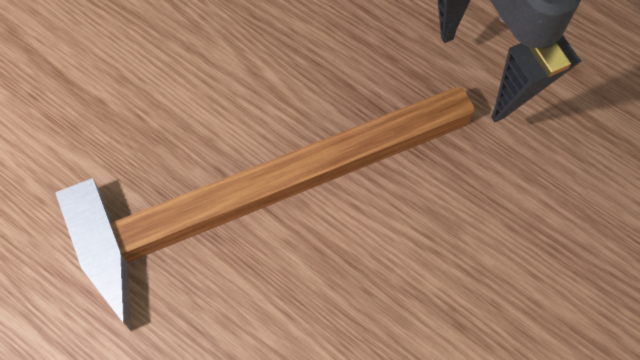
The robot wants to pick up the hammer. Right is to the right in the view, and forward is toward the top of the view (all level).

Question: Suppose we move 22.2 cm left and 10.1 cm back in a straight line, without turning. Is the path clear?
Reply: Yes
